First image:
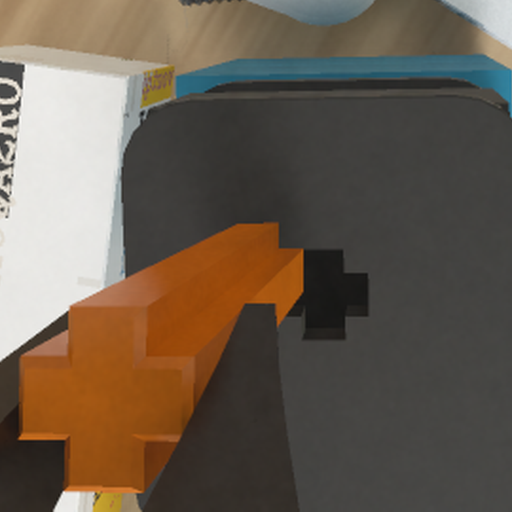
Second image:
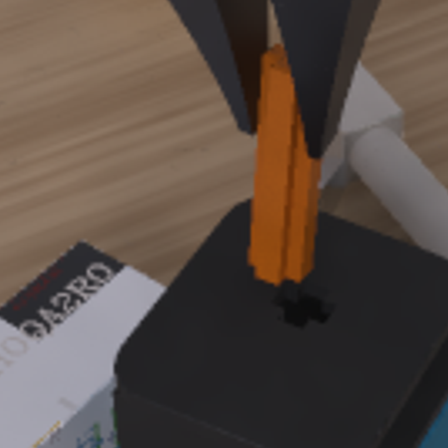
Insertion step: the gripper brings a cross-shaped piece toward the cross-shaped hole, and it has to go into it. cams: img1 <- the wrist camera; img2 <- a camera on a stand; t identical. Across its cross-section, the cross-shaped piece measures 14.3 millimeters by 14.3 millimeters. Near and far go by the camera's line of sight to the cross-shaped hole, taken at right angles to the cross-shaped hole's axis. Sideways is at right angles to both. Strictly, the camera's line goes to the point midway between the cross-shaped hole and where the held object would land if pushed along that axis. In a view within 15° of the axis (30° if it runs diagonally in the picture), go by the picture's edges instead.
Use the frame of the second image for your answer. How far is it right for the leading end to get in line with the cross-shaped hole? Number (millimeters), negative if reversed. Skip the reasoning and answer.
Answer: 5.9
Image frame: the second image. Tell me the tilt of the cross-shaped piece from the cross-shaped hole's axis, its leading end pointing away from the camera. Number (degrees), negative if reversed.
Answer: -9
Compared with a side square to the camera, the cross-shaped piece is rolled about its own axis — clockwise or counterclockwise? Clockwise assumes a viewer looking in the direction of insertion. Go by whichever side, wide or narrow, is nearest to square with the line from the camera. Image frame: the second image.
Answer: clockwise
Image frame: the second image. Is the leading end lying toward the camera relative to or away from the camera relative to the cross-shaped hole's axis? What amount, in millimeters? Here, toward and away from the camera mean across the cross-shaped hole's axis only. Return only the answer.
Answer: away, 9.2 mm
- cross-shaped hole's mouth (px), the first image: [322, 295]
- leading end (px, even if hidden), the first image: [259, 268]
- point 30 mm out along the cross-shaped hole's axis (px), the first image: [295, 386]
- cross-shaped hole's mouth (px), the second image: [303, 304]
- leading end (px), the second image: [280, 268]
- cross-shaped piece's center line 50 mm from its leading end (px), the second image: [294, 95]
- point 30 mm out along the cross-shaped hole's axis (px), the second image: [304, 216]
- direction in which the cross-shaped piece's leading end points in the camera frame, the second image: [-0.14, 0.76, 0.64]
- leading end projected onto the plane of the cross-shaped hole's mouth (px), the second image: [280, 277]
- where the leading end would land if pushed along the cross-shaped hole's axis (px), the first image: [263, 262]
